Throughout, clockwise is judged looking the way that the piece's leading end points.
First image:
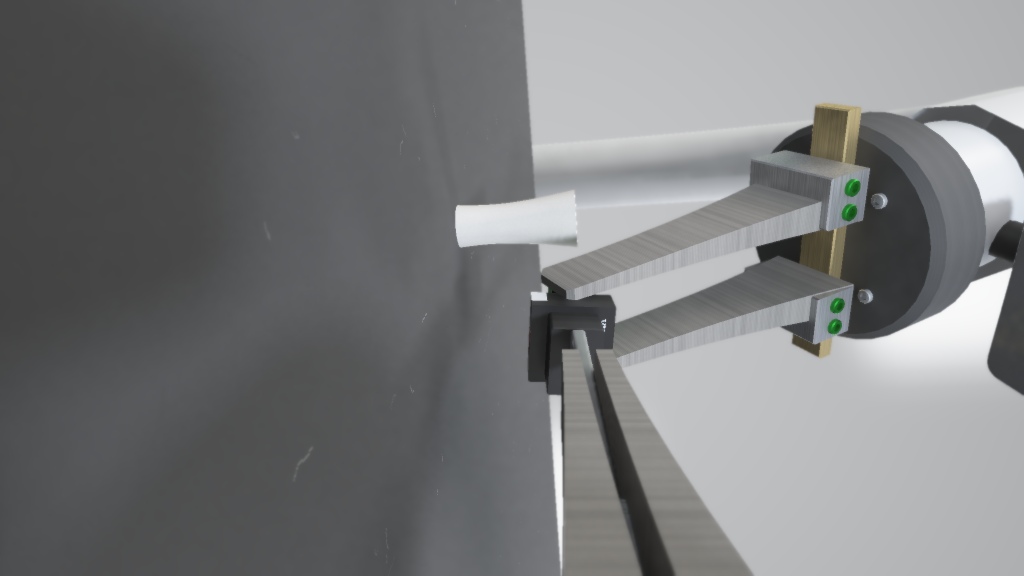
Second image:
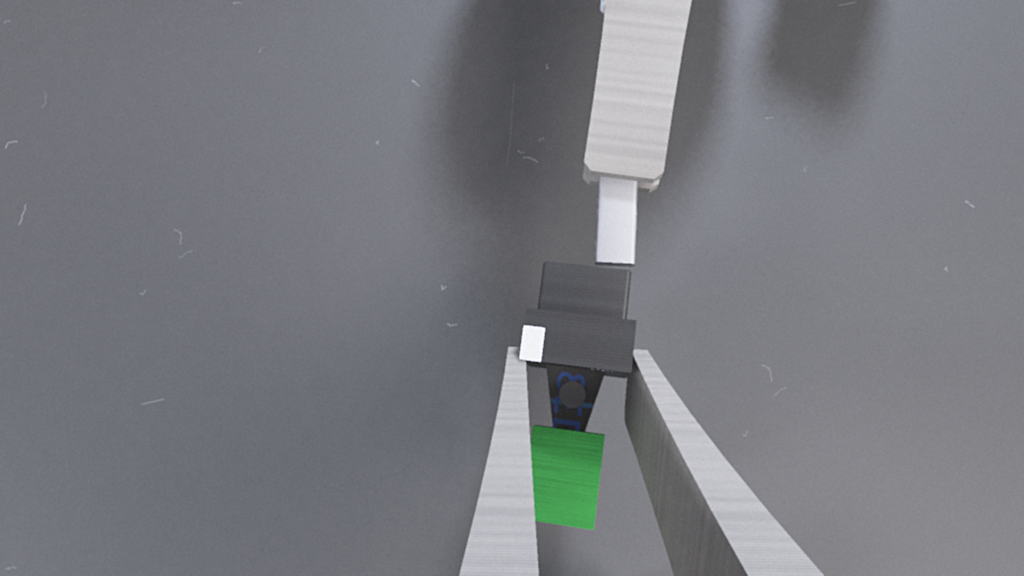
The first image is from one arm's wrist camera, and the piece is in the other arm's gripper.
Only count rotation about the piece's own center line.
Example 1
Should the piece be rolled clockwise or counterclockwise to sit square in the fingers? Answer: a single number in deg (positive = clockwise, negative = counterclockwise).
7
